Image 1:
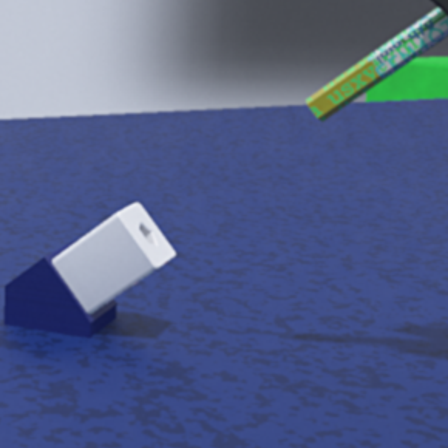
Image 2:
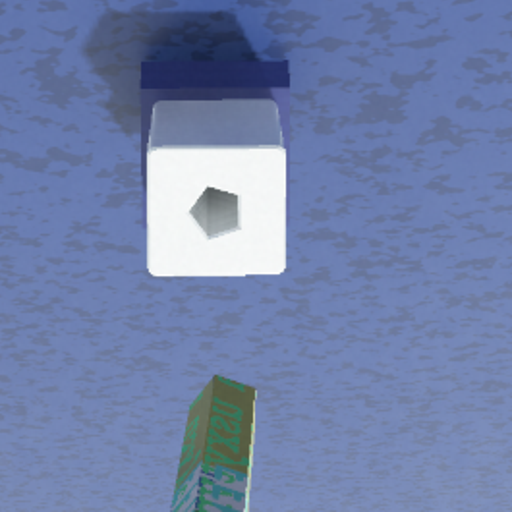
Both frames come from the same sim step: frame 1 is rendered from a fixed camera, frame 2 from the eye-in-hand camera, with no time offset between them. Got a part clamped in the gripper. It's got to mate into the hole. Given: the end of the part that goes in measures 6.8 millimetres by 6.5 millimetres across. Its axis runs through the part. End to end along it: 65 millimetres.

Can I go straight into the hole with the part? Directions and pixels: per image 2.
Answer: Not yet. Tilt the part's tail end 4.1° right, pivoting on its tip. Shift the part 0.6 mm left and 1.4 mm to the near side. Then push it straight in.
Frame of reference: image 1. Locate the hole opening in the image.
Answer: [148, 234]
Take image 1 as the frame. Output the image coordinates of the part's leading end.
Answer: [313, 111]
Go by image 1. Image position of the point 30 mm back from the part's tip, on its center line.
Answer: [425, 33]
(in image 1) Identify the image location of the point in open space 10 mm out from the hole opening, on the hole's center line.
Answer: [177, 213]
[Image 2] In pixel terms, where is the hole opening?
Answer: [216, 212]
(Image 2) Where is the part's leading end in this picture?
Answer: [225, 407]
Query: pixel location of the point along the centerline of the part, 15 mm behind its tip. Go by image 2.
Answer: [215, 485]
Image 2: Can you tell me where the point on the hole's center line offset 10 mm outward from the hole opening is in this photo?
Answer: [216, 238]
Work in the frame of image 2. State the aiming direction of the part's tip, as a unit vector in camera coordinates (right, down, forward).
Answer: [0.04, -0.16, 0.99]
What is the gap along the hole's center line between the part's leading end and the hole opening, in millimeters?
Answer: 53.3 mm
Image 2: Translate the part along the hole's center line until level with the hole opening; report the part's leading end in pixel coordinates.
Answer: [221, 221]
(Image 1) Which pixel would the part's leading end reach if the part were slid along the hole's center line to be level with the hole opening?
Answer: [144, 230]
